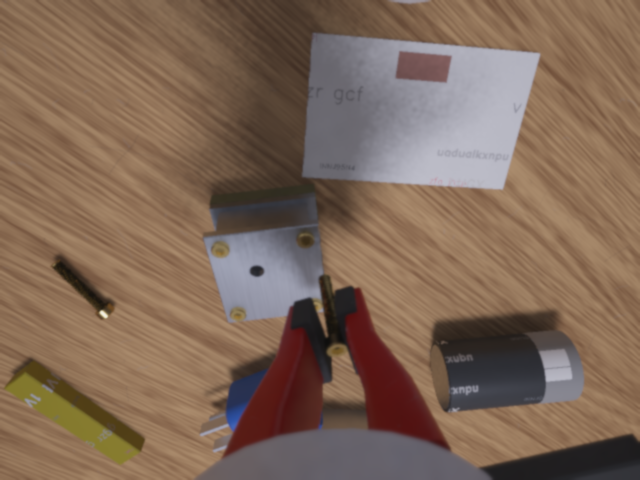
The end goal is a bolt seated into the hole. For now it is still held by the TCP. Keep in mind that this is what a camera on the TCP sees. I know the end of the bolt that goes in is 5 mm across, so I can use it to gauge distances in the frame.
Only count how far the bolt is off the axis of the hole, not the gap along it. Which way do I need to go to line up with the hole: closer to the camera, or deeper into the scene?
Deeper into the scene.
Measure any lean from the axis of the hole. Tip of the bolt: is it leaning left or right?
Left.
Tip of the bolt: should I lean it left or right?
Right.
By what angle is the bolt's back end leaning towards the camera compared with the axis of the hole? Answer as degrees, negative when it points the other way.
-5.7
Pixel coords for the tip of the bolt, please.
(324,278)
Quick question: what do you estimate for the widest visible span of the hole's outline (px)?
15 px
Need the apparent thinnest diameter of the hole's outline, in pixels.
12 px
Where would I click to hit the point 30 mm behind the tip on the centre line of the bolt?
(336,345)
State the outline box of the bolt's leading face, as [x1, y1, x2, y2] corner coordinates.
[318, 273, 330, 282]
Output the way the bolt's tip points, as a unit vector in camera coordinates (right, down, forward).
[-0.12, -0.66, 0.74]
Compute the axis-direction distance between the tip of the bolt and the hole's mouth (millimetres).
7.5 mm
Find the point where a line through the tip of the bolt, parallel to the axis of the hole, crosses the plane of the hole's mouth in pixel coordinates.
(322,265)
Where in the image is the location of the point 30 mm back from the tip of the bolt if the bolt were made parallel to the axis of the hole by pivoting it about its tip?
(332,339)
